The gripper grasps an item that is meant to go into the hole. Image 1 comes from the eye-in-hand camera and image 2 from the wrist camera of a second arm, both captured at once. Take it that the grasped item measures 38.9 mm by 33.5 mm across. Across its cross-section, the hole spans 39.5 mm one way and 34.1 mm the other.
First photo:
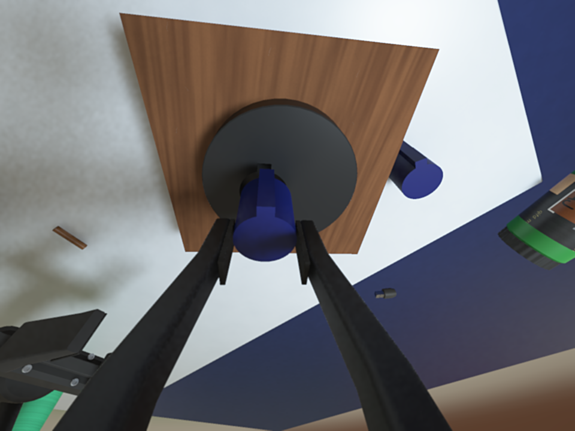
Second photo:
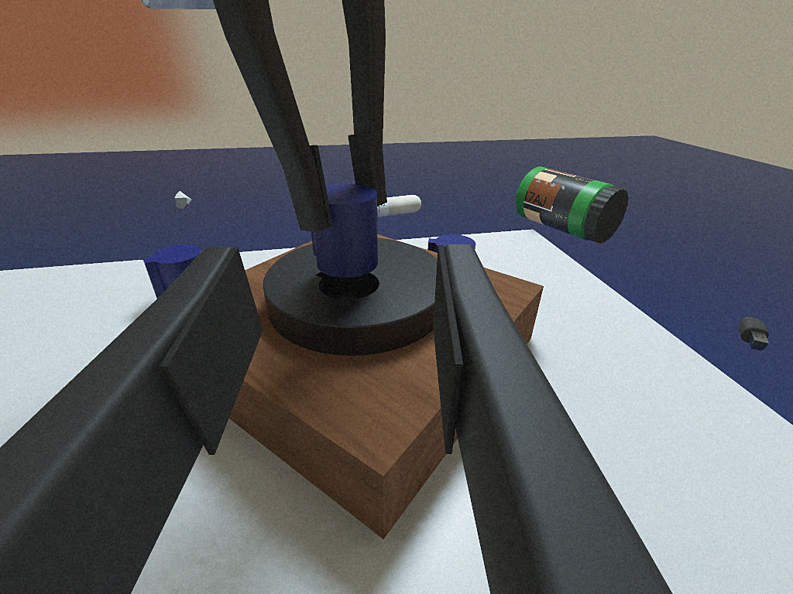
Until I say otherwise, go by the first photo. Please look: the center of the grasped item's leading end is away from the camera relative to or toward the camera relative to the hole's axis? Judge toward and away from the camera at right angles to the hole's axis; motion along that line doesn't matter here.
Toward
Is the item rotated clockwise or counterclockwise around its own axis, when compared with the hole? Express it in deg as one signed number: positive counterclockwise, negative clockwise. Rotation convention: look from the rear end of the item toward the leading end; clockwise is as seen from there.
0.4
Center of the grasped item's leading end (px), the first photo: (266, 199)
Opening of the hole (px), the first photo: (263, 192)
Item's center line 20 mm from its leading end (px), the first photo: (265, 218)
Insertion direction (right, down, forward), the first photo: [-0.06, -0.61, 0.79]
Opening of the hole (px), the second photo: (349, 283)
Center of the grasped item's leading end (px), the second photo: (347, 263)
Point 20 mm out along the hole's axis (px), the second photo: (347, 251)
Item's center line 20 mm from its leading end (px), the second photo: (345, 229)
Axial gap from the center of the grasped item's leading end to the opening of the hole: 12 mm
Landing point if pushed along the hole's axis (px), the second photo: (348, 281)
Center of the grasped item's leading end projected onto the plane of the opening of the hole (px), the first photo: (266, 190)
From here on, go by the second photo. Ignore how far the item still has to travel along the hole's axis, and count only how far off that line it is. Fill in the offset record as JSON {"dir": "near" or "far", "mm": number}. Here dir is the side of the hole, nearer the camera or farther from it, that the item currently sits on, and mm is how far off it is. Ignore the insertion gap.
{"dir": "far", "mm": 3}
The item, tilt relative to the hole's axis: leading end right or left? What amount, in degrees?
0.0°
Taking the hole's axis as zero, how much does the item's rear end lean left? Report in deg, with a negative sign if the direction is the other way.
0.0
